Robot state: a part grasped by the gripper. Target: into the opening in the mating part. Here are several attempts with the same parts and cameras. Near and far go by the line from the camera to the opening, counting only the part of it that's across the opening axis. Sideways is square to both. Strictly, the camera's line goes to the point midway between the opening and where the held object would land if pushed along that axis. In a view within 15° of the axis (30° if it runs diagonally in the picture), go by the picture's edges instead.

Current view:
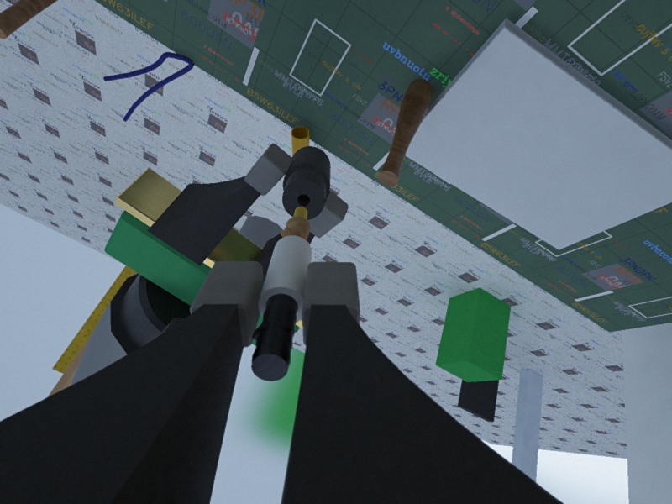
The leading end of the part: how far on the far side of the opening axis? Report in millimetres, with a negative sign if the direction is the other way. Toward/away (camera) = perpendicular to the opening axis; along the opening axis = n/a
0
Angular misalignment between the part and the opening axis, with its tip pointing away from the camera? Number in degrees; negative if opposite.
0
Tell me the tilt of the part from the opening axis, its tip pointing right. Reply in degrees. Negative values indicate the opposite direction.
0
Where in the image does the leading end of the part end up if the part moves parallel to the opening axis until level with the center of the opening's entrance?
(303, 200)
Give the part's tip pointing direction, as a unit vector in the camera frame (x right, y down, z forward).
[0.00, -0.47, 0.88]

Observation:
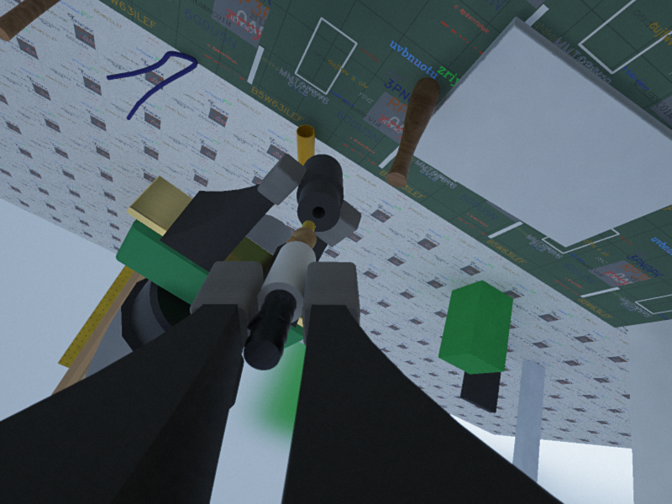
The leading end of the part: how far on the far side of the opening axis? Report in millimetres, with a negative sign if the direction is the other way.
1
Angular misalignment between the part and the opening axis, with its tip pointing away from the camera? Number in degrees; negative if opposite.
7
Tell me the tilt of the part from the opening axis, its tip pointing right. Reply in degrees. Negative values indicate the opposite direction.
4
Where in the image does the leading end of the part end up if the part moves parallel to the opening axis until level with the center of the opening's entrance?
(310, 215)
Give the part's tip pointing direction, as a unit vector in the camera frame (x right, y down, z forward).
[0.05, -0.37, 0.93]

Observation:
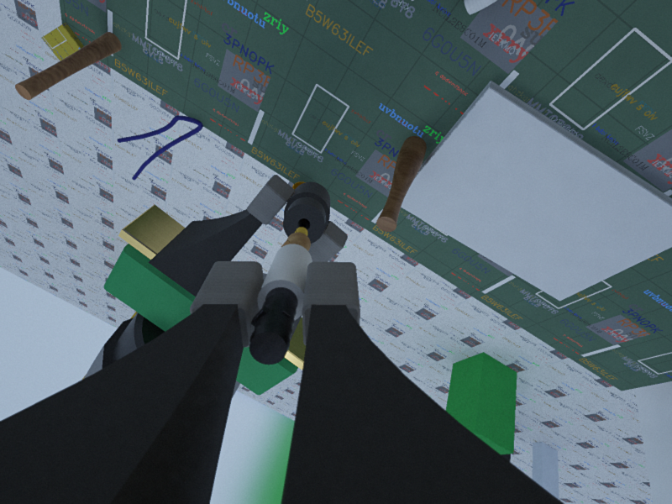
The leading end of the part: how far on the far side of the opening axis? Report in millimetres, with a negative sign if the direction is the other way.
0
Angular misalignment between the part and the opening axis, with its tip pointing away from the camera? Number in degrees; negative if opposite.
0
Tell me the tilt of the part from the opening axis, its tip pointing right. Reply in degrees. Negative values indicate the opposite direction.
0
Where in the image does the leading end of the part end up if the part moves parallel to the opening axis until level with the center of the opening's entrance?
(304, 224)
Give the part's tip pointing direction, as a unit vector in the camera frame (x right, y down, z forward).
[0.00, -0.32, 0.95]

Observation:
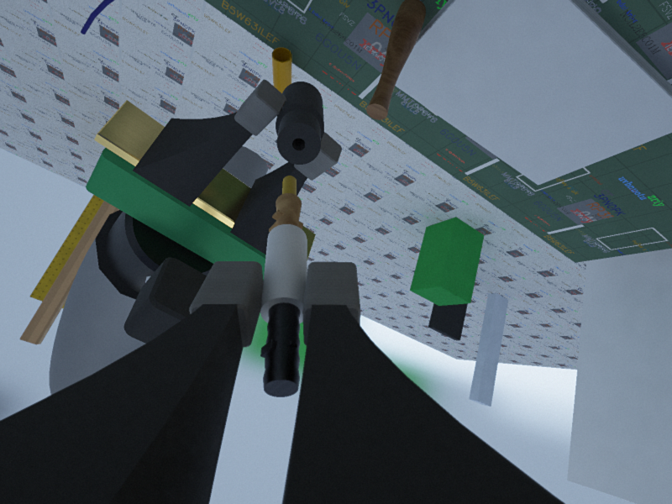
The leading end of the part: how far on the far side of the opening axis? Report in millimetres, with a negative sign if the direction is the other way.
4
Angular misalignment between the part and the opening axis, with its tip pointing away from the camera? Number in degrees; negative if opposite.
-3
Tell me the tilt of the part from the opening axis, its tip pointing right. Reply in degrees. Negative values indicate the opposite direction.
-2
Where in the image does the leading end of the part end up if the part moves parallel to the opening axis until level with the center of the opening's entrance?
(292, 154)
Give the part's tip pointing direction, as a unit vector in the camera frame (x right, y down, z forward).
[-0.06, -0.67, 0.74]

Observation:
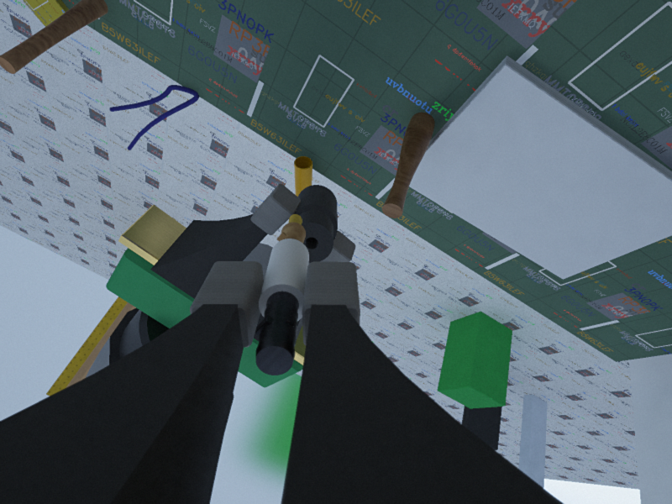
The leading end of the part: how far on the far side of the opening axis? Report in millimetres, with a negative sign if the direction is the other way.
-8
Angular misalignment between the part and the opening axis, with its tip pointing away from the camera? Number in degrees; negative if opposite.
1
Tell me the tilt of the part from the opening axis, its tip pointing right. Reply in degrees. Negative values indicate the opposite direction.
-2
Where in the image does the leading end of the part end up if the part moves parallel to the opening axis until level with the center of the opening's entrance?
(296, 217)
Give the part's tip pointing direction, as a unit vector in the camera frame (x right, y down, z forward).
[-0.04, -0.42, 0.91]

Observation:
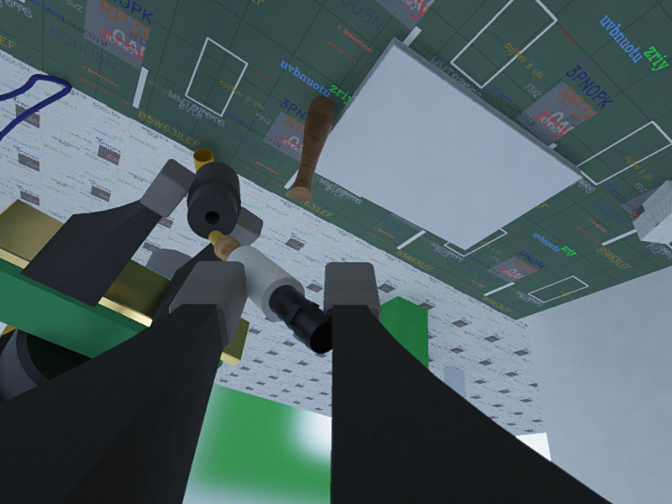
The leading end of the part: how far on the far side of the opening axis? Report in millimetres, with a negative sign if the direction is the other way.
5
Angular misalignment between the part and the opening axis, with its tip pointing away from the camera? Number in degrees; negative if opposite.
9
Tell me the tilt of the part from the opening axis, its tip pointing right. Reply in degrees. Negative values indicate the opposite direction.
-17
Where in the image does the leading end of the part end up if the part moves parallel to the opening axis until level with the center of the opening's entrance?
(215, 234)
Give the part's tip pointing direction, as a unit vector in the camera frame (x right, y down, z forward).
[-0.53, -0.29, 0.80]

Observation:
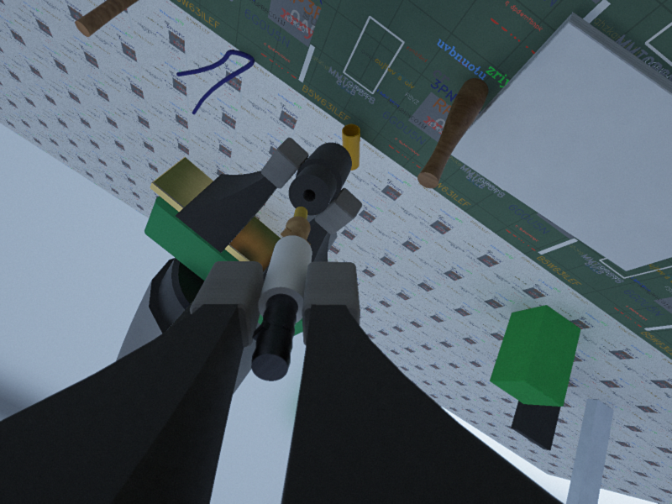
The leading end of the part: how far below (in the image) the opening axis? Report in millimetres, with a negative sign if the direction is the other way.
1
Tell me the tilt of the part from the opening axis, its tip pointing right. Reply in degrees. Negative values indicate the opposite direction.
-10
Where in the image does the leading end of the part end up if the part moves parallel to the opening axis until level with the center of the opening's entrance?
(309, 199)
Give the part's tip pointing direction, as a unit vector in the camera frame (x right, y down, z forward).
[0.00, -0.47, 0.88]

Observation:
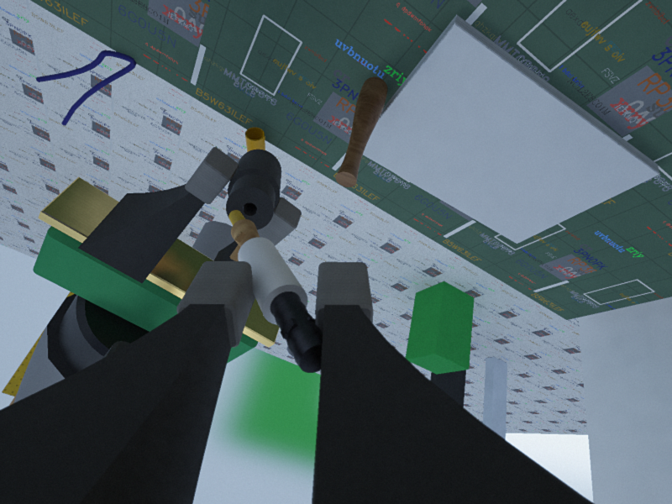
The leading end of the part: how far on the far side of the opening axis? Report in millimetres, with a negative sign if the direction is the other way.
3
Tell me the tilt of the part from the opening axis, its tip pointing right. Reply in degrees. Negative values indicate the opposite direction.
-17
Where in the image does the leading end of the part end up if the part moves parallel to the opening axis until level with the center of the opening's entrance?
(236, 213)
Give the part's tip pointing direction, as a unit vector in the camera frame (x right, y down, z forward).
[-0.41, -0.43, 0.80]
